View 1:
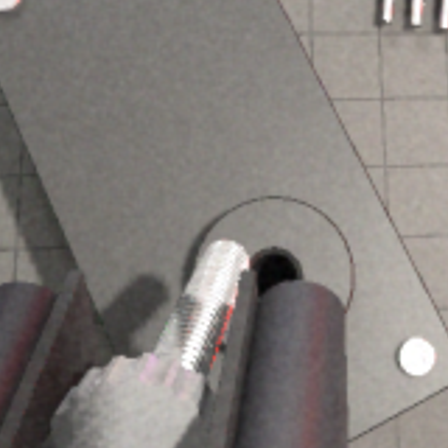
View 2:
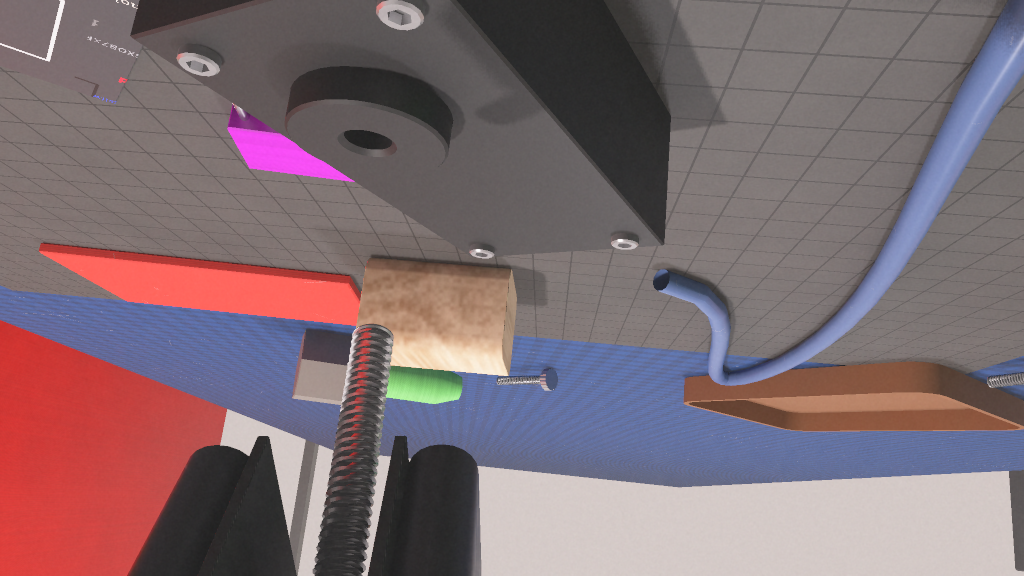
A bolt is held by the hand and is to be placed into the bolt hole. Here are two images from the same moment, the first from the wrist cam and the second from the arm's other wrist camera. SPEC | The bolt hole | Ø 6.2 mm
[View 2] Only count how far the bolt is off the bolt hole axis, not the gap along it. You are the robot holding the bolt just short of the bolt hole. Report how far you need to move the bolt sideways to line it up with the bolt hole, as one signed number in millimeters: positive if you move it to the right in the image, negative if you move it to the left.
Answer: -4 mm
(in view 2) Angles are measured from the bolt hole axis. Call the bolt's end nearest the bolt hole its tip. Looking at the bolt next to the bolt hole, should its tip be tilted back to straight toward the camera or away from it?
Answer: Its tip should be tilted back toward the camera.
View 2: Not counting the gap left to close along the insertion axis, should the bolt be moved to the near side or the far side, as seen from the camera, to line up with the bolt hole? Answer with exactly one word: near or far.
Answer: far
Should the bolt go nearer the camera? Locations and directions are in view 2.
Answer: No
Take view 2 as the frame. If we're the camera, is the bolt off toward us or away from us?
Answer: toward us
